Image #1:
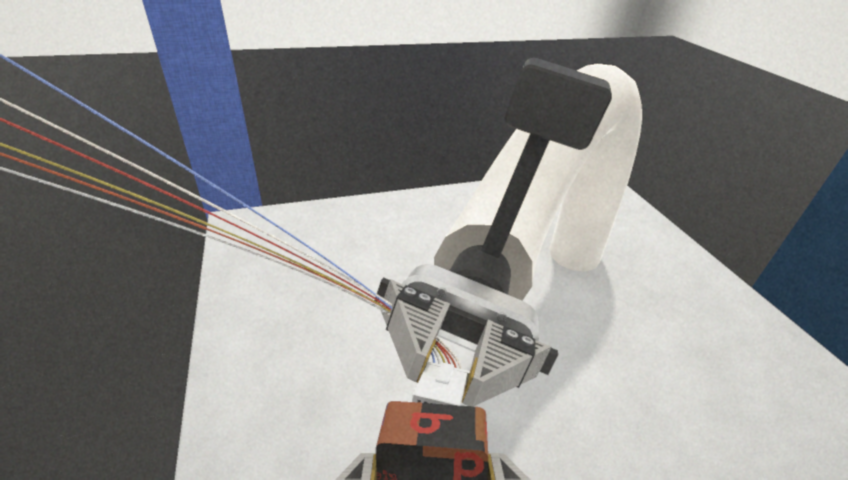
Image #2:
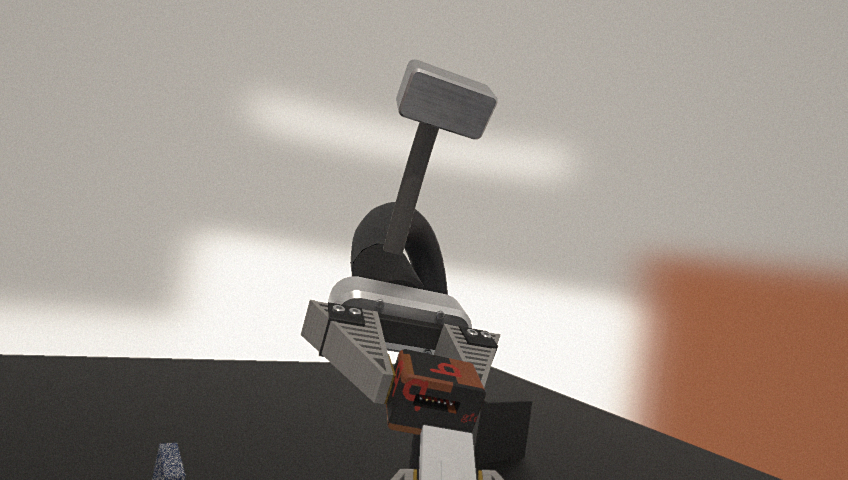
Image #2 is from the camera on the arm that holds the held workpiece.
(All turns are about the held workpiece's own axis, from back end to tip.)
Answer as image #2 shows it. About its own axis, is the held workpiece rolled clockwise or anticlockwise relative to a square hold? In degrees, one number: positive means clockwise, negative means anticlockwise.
12
